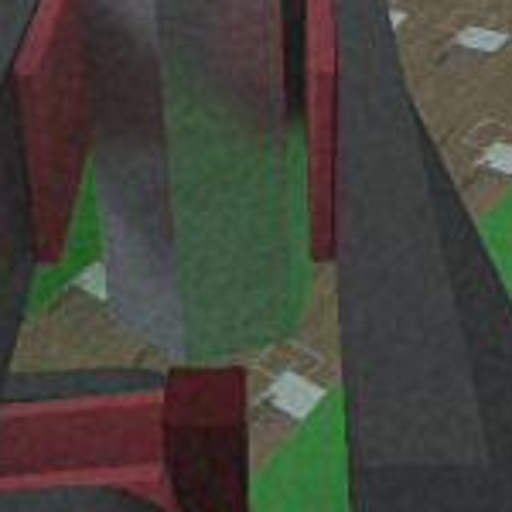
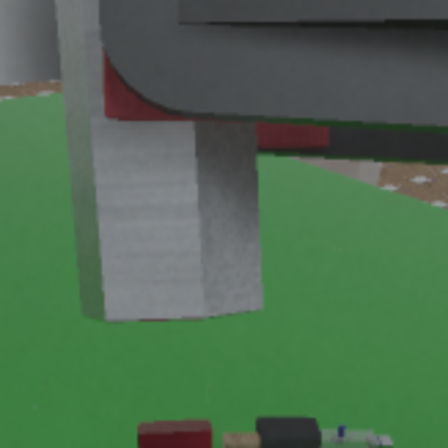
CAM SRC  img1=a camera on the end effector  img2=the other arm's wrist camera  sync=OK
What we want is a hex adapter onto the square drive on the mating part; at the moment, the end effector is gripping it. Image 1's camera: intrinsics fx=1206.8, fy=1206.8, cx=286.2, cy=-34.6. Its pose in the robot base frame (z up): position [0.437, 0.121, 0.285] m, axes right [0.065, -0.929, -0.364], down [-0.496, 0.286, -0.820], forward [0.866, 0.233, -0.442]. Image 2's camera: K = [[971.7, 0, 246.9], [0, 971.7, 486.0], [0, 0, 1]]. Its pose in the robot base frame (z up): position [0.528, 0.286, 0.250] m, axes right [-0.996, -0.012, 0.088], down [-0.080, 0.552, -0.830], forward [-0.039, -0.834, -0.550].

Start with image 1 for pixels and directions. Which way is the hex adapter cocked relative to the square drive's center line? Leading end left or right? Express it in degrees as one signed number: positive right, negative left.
2
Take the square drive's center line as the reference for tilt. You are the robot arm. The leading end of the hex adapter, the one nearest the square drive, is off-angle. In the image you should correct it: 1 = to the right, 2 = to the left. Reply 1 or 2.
2
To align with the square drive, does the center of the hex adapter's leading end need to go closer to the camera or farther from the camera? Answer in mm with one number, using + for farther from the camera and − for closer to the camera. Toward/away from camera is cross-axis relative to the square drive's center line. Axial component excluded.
0.4
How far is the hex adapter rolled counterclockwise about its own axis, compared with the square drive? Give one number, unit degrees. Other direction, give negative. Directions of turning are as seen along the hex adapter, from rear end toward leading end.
-12
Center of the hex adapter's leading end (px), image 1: [214, 296]
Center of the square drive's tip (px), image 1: [204, 394]
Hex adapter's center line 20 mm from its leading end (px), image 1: [203, 140]
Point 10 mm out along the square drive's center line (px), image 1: [202, 325]
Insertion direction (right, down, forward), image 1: [0.01, 0.92, 0.39]
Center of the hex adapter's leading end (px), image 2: [171, 314]
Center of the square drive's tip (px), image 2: [174, 425]
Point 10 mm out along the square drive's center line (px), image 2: [170, 348]
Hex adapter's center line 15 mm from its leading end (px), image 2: [163, 191]
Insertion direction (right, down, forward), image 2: [0.03, 0.97, 0.23]
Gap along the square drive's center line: 14.2 mm
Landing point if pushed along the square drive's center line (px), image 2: [176, 423]
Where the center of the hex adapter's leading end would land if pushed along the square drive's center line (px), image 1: [218, 396]
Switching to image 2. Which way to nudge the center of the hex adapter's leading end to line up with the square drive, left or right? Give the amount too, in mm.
0.3 mm left
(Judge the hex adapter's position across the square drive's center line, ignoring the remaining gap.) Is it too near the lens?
No
